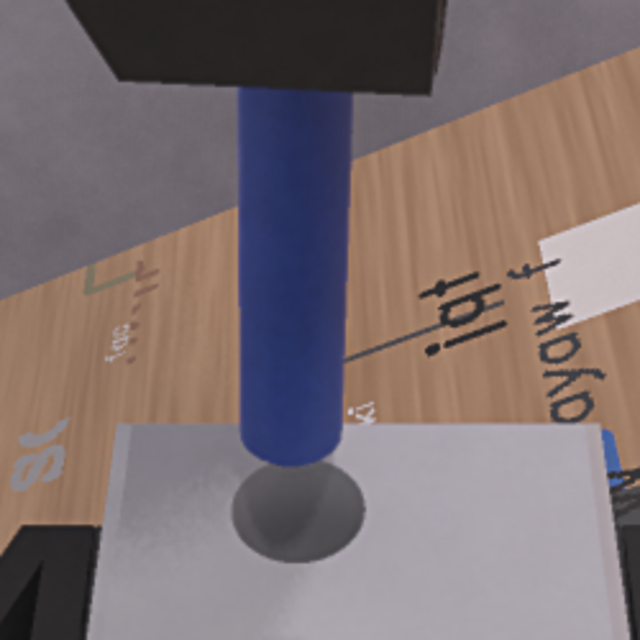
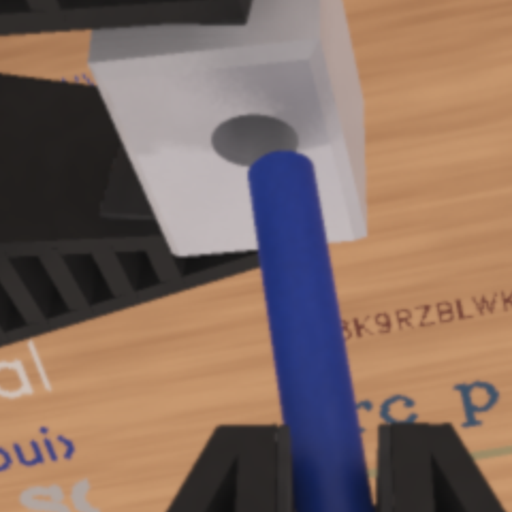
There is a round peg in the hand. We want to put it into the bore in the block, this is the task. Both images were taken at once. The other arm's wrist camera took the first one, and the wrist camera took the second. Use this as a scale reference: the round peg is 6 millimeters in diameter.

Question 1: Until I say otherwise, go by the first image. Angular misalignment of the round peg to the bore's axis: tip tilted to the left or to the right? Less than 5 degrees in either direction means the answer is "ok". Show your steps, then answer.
Tip at (291, 440)
20 mm back along its center line: (294, 150)
If it were straight, that would be at (280, 180)
The difference has a component of 15.1 px to the right
At about 19.25 px/mm, that's 15.1 / 19.25 = 0.8 mm
Its rear end leans asin(0.8 / 20) = 2° that way, so its tip points to the left
Answer: ok
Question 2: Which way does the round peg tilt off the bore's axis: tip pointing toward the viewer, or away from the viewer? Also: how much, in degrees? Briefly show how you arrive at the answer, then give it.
Tip at (291, 440)
20 mm back along its center line: (294, 150)
If it were straight, that would be at (280, 180)
The difference has a component of 32.9 px away from the viewer
At about 12.22 px/mm, that's 32.9 / 12.22 = 2.7 mm
Its rear end leans asin(2.7 / 20) = 8° that way, so its tip points toward the viewer
Answer: 8 degrees toward
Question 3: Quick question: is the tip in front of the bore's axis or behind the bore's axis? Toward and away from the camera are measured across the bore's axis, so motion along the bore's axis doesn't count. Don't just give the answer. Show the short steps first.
The first image: tip at (291, 440), bore at (298, 509)
The second image: tip at (279, 166), bore at (254, 141)
Let g be the gap along the axis, d the offset away from the first image's camera, and s the offset to the right in the first image
s ≈ -0.3 mm
In the first image it looks 4.1 mm out along the axis: 0.63 g + 0.78 d = 4.1
In the second image it looks 2.1 mm out along the axis: 0.8 g - 0.16 d + 0.58 s = 2.1
Solving: g = 3.4 mm, d = 2.5 mm
Answer: behind
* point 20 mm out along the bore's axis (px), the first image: (289, 261)
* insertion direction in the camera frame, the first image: [0.00, 0.75, 0.66]
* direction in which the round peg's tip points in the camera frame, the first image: [-0.03, 0.83, 0.56]
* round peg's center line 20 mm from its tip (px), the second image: (311, 363)
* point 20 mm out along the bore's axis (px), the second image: (249, 333)
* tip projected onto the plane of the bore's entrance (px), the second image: (280, 136)
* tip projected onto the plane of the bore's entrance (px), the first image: (292, 477)
